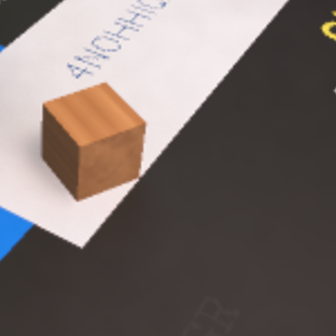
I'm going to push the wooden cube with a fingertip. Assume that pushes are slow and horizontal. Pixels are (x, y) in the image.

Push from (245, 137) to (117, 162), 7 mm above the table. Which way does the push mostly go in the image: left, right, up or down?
left

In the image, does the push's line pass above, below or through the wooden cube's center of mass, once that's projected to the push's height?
Below it

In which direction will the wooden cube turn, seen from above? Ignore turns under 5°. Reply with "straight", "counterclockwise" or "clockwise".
clockwise
